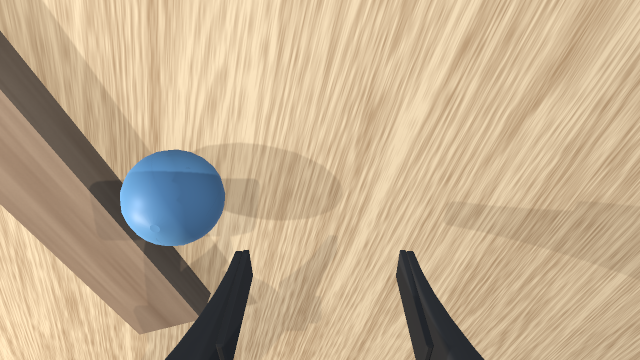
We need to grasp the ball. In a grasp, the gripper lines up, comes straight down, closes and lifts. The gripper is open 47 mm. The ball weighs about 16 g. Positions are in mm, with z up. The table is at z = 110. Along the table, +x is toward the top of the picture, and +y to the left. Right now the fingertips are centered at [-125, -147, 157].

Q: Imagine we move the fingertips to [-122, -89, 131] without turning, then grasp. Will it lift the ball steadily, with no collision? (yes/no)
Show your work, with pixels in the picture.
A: Open fingertips: [112, 205] and [234, 205]
Their height above the table: 21 mm
Way in: clear.
The fingers overlap it by 16 mm from their tips.
Width at the pads: 35 mm
Once gripped, the pads press on it about 10° from head-on.
Weight: about 16 g
Center of mass: [175, 197], 2 mm horizontally from the middle of where it's gripped
The pads can hold that.
Answer: yes
